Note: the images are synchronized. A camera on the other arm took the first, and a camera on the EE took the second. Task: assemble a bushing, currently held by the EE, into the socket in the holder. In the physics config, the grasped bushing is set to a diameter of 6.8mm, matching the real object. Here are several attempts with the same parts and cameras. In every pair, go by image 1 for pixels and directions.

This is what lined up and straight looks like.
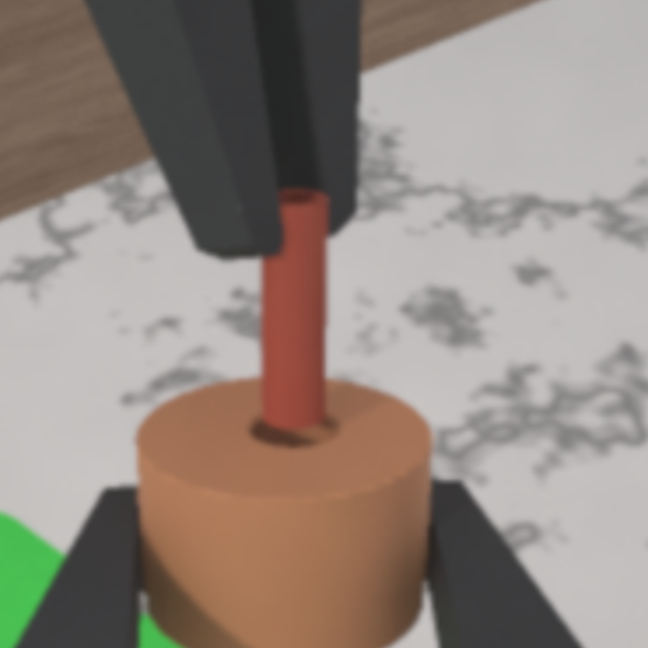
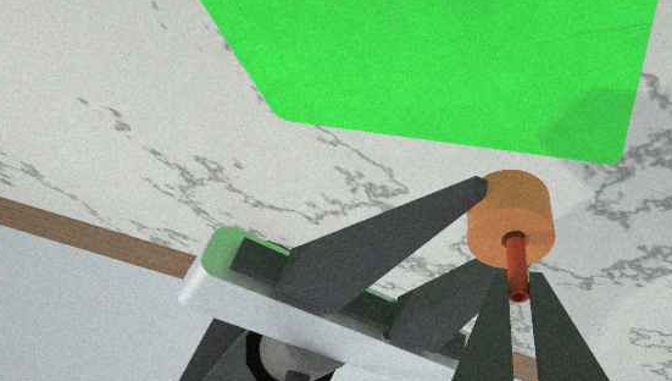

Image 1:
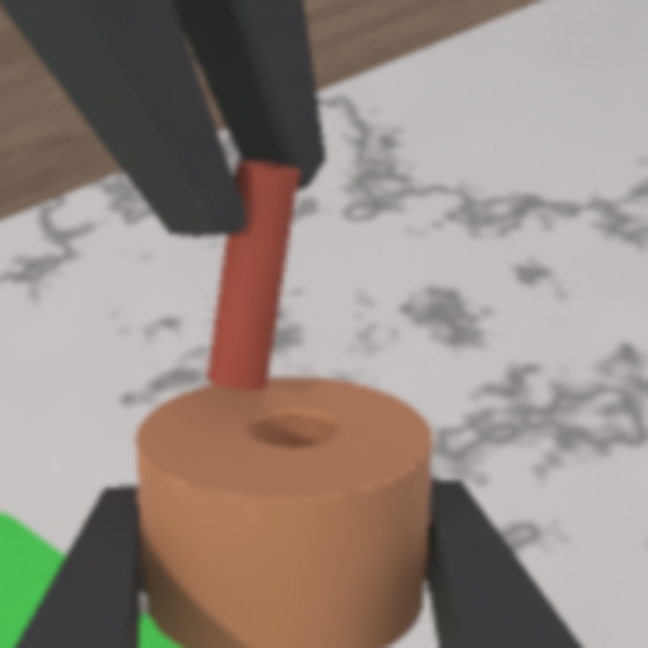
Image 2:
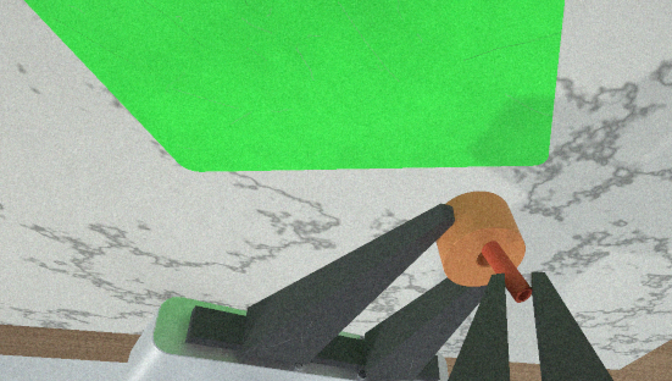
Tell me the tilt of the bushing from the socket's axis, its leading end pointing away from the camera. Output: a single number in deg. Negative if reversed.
-9
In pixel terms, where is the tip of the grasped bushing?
(236, 382)
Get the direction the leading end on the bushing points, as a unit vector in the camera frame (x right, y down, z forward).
[-0.14, 0.94, 0.31]
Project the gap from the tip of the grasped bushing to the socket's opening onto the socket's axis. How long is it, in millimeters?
3 mm

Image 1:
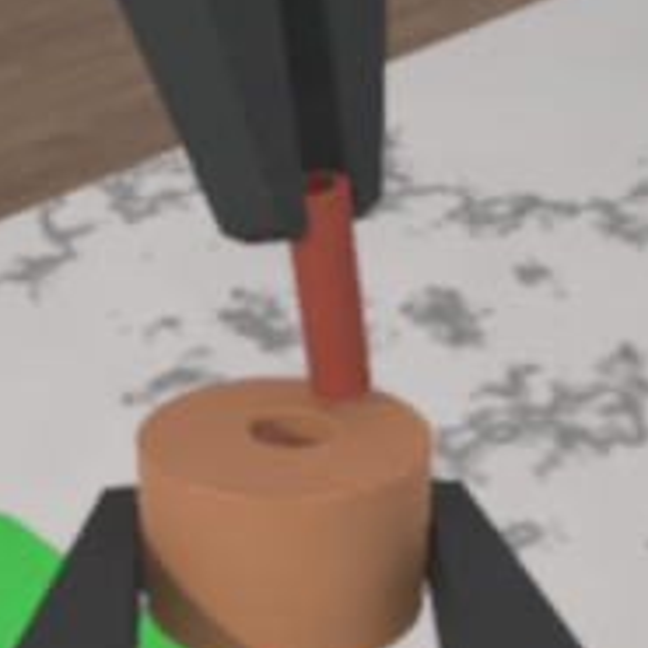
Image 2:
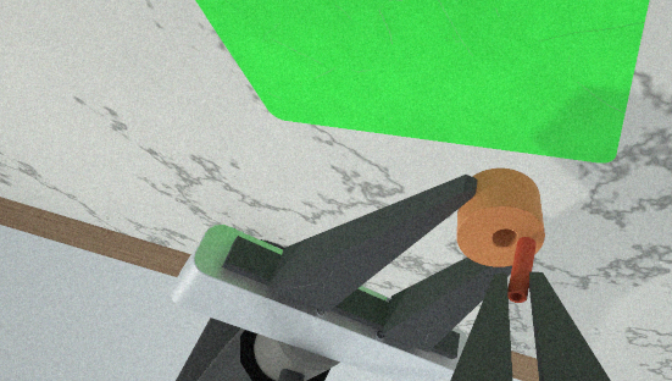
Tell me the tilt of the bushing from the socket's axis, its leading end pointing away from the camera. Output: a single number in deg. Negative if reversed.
9
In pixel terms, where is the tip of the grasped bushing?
(341, 384)
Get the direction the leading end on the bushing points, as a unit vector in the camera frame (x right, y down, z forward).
[0.16, 0.81, 0.57]
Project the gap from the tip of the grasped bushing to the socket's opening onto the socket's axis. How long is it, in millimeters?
3 mm

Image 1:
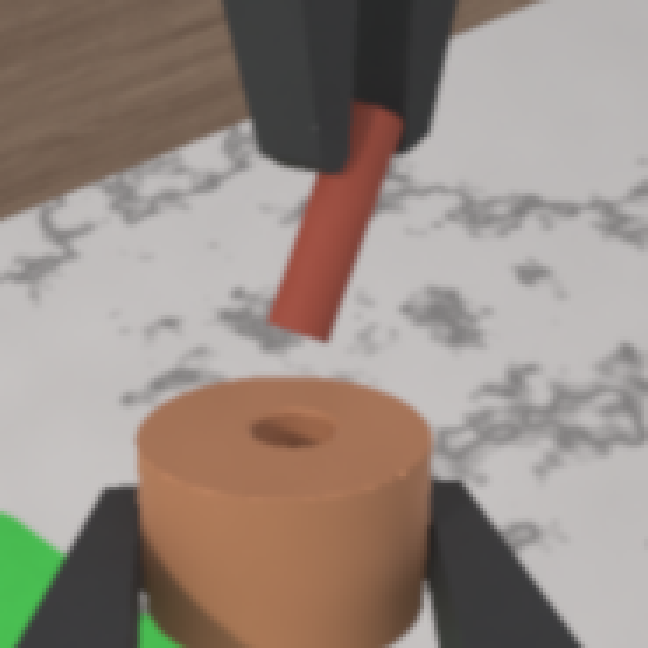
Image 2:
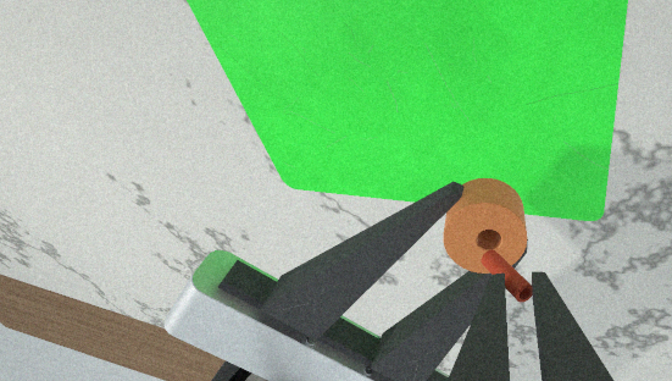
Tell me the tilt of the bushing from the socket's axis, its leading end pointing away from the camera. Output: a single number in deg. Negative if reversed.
-22
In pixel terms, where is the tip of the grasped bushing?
(297, 333)
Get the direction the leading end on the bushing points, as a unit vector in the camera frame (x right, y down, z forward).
[-0.32, 0.94, 0.09]
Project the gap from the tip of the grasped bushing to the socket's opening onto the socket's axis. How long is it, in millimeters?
11 mm

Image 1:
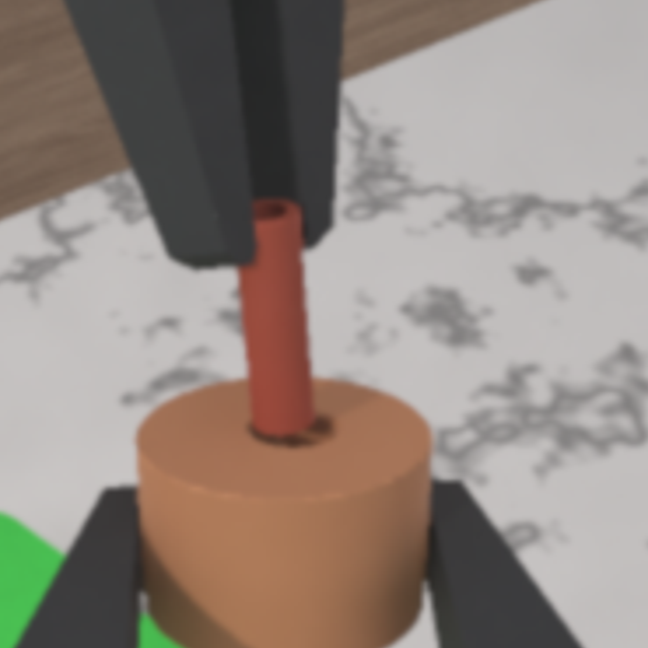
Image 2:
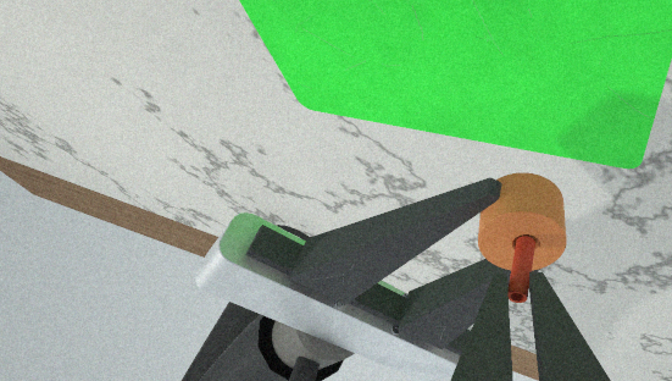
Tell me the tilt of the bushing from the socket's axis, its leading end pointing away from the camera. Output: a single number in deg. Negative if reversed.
6
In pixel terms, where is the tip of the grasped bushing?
(283, 419)
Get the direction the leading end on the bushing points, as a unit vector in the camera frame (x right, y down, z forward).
[0.10, 0.84, 0.53]
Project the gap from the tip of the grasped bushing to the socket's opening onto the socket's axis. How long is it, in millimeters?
1 mm
